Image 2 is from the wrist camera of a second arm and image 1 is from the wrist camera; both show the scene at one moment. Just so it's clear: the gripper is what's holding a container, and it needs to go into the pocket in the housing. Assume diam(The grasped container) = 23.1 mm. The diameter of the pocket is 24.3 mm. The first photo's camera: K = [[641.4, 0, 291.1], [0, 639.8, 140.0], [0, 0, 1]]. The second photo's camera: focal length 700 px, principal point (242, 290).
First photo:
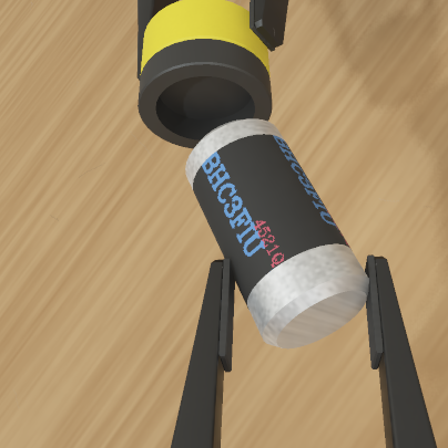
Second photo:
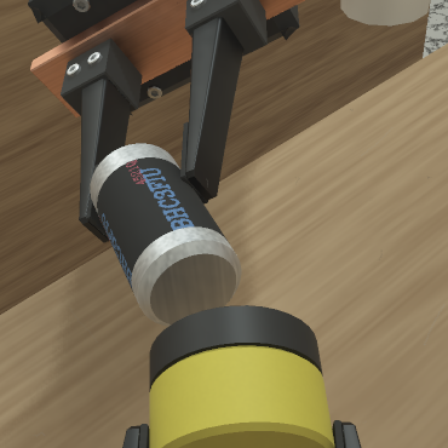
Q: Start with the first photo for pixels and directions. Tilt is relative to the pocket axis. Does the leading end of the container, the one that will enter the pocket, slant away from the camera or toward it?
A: away
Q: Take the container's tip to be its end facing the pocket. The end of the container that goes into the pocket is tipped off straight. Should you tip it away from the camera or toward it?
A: toward
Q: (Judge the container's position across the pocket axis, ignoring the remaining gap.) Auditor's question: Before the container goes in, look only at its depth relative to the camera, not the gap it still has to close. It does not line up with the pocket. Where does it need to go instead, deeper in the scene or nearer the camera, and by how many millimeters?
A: Deeper in the scene, 4.3 mm
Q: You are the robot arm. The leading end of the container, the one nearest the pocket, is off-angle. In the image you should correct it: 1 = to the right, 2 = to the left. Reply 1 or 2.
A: 1
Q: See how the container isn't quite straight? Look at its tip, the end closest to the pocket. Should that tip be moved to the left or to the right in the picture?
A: Right
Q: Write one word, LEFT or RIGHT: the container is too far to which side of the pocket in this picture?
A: RIGHT
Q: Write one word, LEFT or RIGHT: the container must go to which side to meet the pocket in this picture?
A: LEFT
